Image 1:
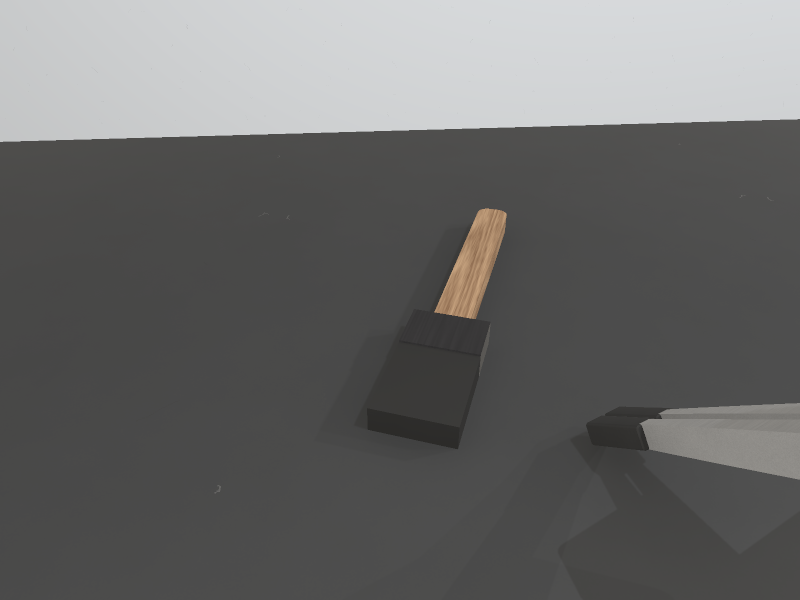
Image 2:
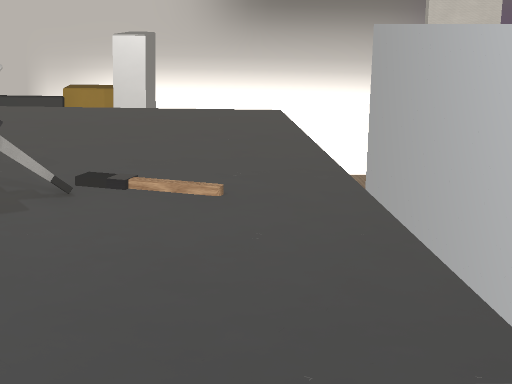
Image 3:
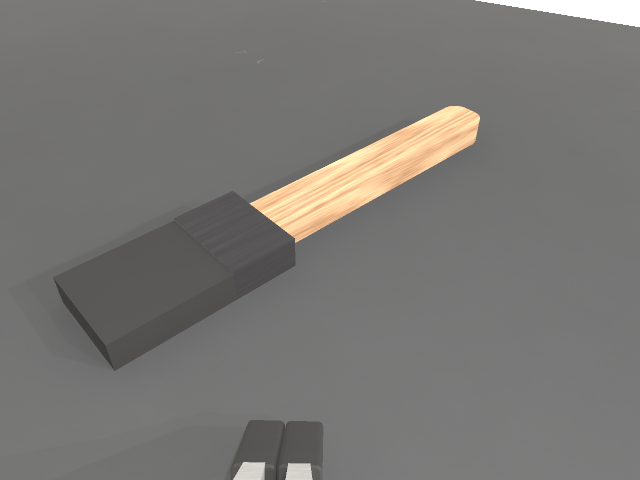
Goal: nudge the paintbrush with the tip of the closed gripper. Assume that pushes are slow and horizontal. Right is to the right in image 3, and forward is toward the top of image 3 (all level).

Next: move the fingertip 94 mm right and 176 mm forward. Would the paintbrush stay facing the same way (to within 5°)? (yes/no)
yes

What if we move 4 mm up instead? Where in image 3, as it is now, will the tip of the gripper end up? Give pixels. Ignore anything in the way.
(284, 430)

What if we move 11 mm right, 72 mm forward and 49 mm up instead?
(329, 130)

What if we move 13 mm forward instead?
(287, 394)

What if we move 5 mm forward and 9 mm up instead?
(285, 401)

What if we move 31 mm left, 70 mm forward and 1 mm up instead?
(205, 255)

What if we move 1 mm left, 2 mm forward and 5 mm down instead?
(281, 440)
